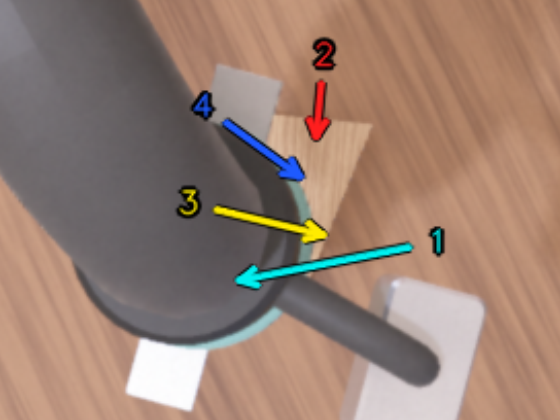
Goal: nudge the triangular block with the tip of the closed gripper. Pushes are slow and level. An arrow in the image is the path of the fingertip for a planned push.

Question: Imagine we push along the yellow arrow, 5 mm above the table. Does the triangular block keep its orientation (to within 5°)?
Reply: No.
